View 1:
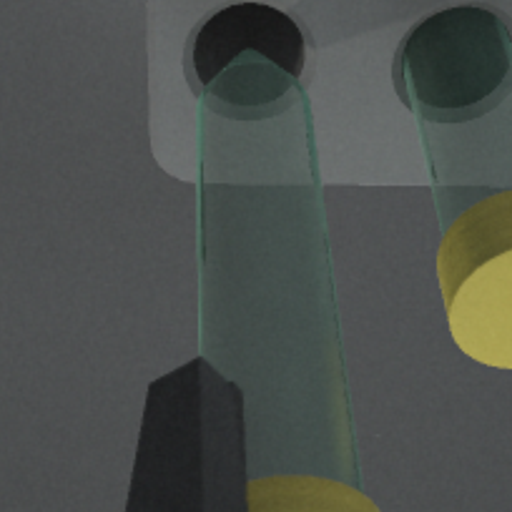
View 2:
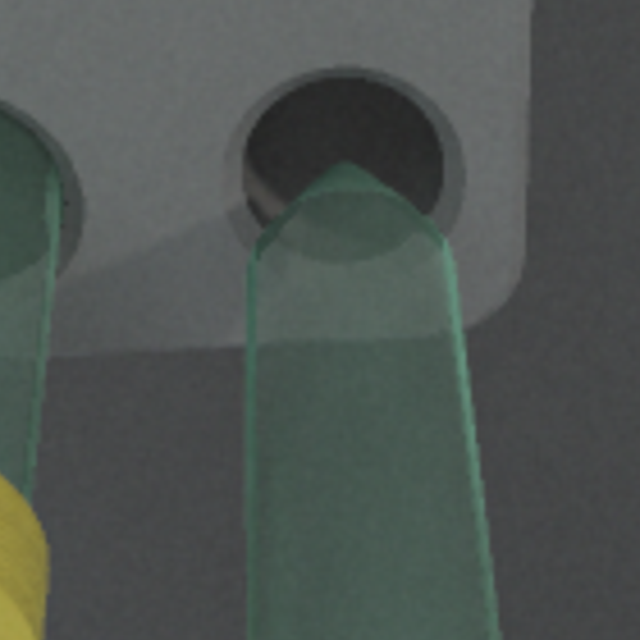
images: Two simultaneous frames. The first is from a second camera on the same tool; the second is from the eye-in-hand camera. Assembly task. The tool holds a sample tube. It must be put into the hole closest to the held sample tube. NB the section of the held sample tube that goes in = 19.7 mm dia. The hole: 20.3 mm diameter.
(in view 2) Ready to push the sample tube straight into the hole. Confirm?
Yes. It's lined up and straight, so push it straight in.
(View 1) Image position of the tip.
(249, 61)
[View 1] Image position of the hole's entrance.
(249, 61)
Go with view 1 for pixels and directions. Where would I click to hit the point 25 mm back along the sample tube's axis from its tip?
(255, 140)
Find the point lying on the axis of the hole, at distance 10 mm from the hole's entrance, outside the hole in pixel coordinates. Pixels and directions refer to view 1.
(251, 91)
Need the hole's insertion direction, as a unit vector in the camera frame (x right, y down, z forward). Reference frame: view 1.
[-0.04, -0.74, 0.67]
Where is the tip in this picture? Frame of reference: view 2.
(344, 185)
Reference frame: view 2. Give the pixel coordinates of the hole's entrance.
(343, 183)
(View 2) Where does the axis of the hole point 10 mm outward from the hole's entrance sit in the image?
(347, 238)
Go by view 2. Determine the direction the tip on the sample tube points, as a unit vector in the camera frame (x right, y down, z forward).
[-0.03, -0.74, 0.67]
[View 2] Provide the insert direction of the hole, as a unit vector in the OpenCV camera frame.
[-0.04, -0.74, 0.67]
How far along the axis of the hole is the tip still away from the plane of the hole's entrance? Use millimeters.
0.2 mm
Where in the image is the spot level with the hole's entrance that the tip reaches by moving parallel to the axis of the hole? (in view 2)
(344, 184)
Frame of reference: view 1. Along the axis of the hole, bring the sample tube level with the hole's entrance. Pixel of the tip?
(249, 61)
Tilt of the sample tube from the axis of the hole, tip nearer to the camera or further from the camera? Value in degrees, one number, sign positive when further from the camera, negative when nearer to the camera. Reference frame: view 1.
0.0
